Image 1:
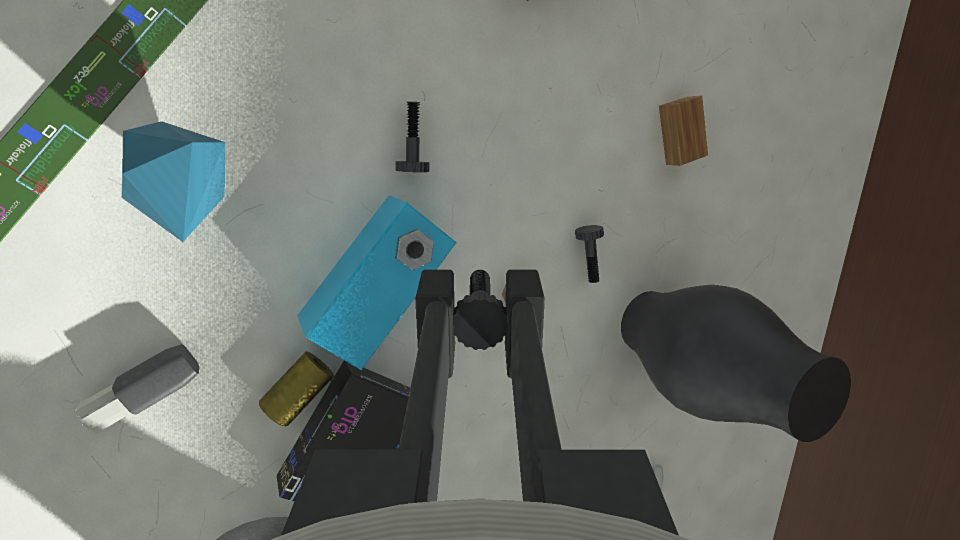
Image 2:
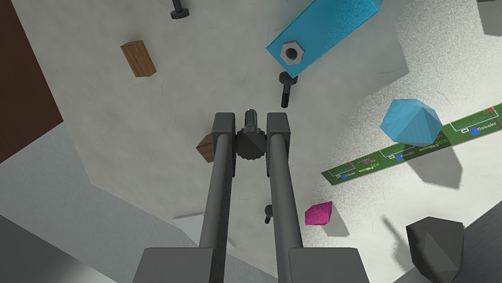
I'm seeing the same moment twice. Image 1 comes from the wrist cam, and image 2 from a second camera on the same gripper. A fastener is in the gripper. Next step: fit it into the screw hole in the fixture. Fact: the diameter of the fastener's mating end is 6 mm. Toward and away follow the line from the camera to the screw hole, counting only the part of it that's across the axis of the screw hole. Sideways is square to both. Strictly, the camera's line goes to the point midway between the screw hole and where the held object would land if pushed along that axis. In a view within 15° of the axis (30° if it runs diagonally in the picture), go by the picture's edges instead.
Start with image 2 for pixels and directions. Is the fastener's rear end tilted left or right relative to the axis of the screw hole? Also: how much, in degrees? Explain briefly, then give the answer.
Tip at (250, 114)
20 mm back along its center line: (250, 135)
If it were straight, that would be at (232, 138)
The difference has a component of 17.0 px right
At about 2.13 px/mm, that's 17.0 / 2.13 = 8.0 mm
Its rear end leans asin(8.0 / 20) = 24° that way, so its tip points left
So: Right, 24°
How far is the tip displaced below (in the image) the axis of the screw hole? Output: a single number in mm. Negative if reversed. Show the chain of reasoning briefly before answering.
Tip at (250, 114), screw hole at (291, 54)
Gap along the axis ≈ 63.5 mm
Pushed straight in, it lands at (290, 60)
Its miss has a component of 6.0 px down in the image
Scale that way ≈ 1.48 px/mm
Offset = 6.0 / 1.48 = 4.1 mm
So: 4.1
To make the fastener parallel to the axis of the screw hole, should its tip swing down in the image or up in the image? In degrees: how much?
Up, 9°
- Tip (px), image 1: (480, 278)
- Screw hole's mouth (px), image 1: (416, 250)
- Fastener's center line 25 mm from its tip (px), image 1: (480, 318)
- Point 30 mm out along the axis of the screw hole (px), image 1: (441, 266)
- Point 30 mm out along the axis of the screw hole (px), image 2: (274, 75)
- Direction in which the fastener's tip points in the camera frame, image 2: [0.00, -0.54, 0.84]
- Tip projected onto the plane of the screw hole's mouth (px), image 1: (415, 240)
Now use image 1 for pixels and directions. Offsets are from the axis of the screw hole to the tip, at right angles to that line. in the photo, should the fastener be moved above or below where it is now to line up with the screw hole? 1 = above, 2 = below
2
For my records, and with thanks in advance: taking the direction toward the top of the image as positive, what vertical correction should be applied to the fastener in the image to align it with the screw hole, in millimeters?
-3.3 mm
